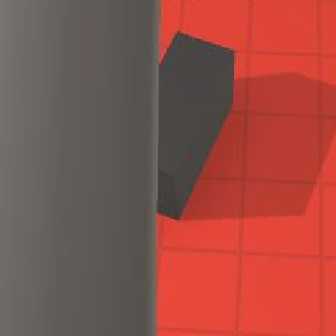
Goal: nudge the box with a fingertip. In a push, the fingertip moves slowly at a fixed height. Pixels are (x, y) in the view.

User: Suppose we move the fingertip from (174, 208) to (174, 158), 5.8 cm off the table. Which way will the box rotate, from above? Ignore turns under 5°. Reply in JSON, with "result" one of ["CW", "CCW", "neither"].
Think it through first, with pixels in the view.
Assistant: In the view, it goes mostly up.
The center of mass is at (177, 126). Projected to the push's height, it's at (176, 111).
The push's line passes through the center of mass.
Pushing up, through the center of mass, slides it with almost no turn.
Answer: {"result": "neither"}
